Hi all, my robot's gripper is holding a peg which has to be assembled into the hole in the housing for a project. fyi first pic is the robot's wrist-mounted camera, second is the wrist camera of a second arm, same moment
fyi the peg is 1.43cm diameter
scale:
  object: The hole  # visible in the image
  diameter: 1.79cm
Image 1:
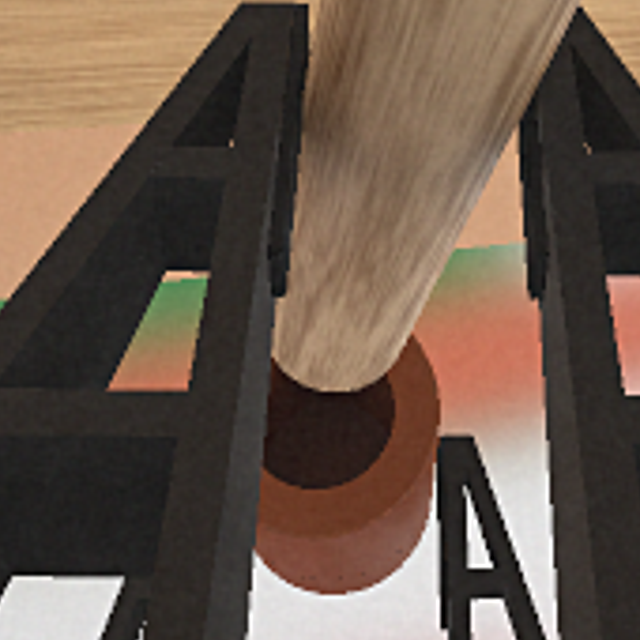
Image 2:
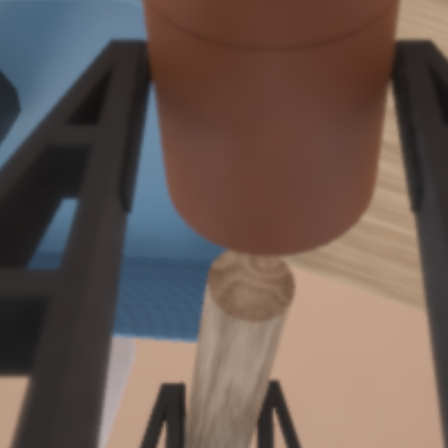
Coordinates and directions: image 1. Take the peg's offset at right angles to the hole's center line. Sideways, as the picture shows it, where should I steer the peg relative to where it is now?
Further left
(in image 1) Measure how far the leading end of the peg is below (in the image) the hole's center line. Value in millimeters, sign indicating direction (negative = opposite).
-1.8
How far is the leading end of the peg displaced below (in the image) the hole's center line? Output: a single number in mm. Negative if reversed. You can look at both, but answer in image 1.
-1.8
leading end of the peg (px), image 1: (335, 319)
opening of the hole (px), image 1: (318, 409)
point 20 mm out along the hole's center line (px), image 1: (308, 363)
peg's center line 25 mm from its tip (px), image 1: (365, 230)
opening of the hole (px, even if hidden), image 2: (271, 170)
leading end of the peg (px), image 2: (251, 282)
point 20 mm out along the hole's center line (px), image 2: (271, 257)
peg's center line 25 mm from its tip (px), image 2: (234, 359)
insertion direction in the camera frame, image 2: [0.00, -0.73, -0.68]
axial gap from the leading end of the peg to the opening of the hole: 29.5 mm
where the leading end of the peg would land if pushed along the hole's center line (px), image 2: (248, 161)
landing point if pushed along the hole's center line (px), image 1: (345, 394)
